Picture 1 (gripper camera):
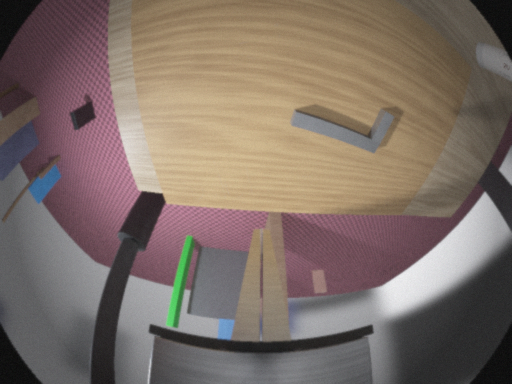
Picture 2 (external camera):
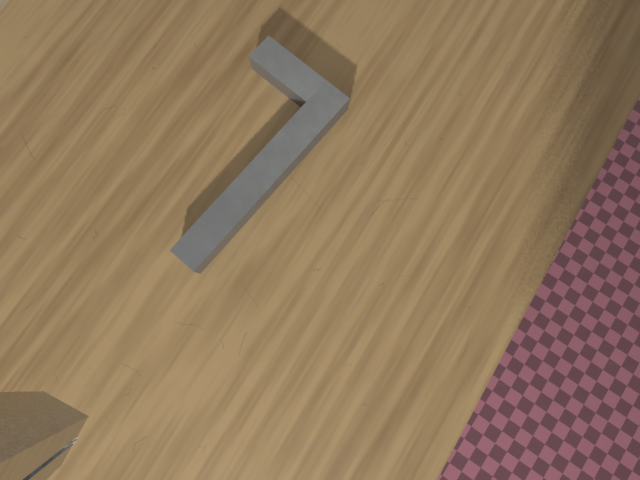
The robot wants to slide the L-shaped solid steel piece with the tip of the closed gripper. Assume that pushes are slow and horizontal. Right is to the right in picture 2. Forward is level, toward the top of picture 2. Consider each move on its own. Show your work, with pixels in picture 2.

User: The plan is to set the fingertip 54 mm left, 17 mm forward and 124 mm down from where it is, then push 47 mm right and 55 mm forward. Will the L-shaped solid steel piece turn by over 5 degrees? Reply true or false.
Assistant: Center of mass: (270, 148)
Path: (108, 324) to (204, 219)
Looking along the push, its line passes 1 mm left of the center of mass.
That leaves almost no lever to turn it.
Answer: false

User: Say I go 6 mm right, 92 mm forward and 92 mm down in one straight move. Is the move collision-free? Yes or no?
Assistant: Path of the gripper's tip: (55, 426) to (216, 161)
Height above the table: 131 mm to 39 mm
Nothing is in the way.
Answer: Yes

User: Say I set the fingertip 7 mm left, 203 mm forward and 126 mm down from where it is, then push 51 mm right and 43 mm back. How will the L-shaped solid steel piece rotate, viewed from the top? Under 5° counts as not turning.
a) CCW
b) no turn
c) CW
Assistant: Center of mass: (270, 148)
Path: (217, 4) to (302, 71)
Looking along the push, its line passes 48 mm left of the center of mass.
Pushing on the left turns it clockwise.
Answer: c

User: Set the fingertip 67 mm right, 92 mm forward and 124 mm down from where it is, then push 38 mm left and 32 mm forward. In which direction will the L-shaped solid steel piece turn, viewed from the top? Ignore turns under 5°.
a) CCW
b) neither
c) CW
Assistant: Center of mass: (270, 148)
Path: (343, 183) to (275, 128)
Looking along the push, its line passes 11 mm right of the center of mass.
Pushing on the right turns it counterclockwise.
Answer: a

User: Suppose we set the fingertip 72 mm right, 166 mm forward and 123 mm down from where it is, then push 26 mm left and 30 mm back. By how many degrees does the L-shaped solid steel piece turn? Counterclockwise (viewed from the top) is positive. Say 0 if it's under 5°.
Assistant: Center of mass: (270, 148)
Path: (350, 57) to (305, 106)
Looking along the push, its line passes 1 mm right of the center of mass.
That leaves almost no lever to turn it.
Answer: 0

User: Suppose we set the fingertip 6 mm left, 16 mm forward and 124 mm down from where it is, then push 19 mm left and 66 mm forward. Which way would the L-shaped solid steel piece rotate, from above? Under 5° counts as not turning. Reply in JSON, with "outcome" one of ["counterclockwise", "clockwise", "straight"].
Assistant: Center of mass: (270, 148)
Path: (202, 325) to (173, 199)
Looking along the push, its line passes 58 mm left of the center of mass.
Pushing on the left turns it clockwise.
Answer: {"outcome": "clockwise"}
